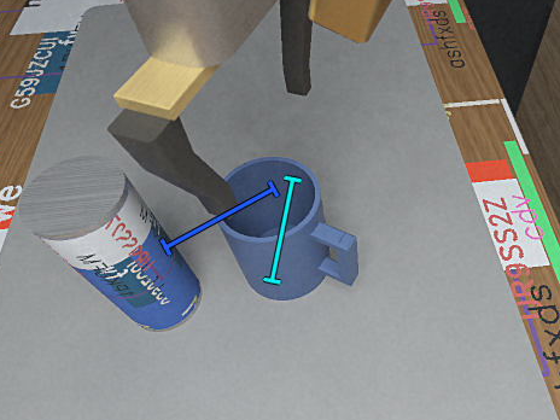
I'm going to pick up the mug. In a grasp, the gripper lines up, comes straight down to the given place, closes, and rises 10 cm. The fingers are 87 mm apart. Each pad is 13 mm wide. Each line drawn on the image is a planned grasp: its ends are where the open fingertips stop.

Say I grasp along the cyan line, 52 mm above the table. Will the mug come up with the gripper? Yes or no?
Yes
